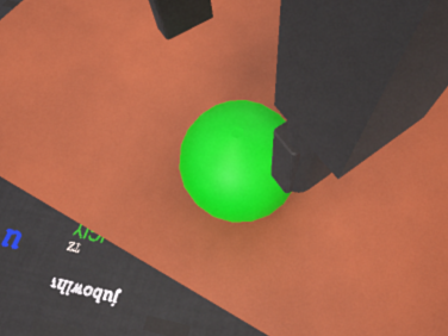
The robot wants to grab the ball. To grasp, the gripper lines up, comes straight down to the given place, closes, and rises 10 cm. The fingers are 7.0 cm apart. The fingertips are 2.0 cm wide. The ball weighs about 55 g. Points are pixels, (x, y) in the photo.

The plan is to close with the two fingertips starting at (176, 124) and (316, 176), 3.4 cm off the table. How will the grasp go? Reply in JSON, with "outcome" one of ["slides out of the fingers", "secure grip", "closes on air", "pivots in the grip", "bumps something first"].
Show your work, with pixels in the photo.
Way in: clear.
The fingers overlap it by 2.2 cm from their tips.
Width at the pads: 5.4 cm
Once gripped, the pads press on it about 10° from head-on.
Weight: about 55 g
Center of mass: (240, 160), 0.4 cm horizontally from the middle of where it's gripped
The pads can hold that.
Answer: {"outcome": "secure grip"}
